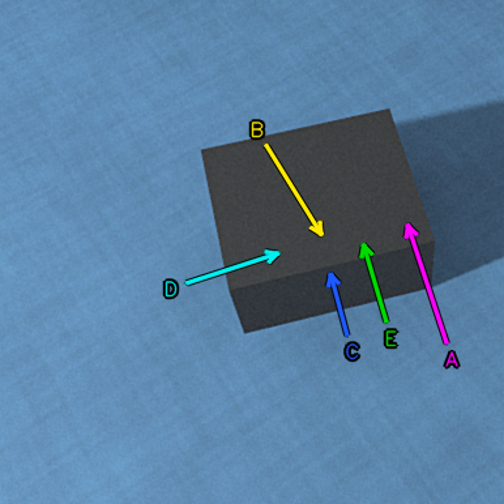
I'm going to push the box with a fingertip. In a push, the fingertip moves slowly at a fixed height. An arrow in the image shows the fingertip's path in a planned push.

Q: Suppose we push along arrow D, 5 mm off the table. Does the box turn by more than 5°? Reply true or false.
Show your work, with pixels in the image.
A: The push goes from (187, 283) to (277, 253).
In the image, it goes mostly right.
The center of mass is at (317, 219). Projected to the push's height, it's at (320, 239).
The push's line passes through the center of mass.
Pushing right, through the center of mass, slides it with almost no turn.
Answer: false
